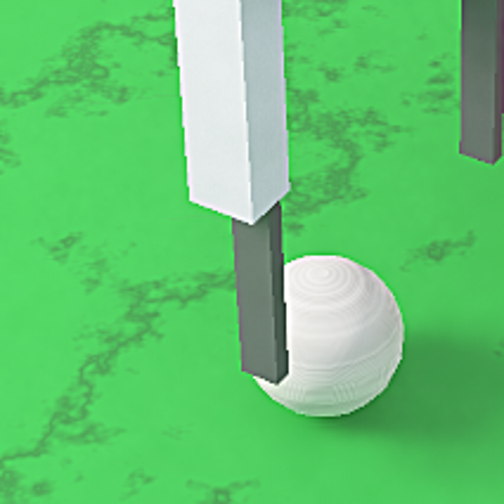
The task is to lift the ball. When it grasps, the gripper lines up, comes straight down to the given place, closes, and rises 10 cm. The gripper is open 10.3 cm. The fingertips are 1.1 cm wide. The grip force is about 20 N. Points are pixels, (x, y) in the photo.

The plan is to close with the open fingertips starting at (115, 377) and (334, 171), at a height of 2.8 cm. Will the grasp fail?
Yes
